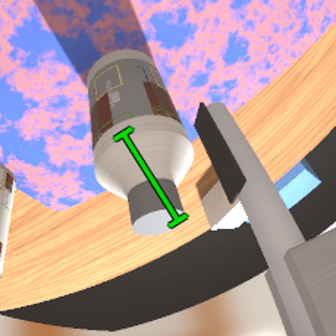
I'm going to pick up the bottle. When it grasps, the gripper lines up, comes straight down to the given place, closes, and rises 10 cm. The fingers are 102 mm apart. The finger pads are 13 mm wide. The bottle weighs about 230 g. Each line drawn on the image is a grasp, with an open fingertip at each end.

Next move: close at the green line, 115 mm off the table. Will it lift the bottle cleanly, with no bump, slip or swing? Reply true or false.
true
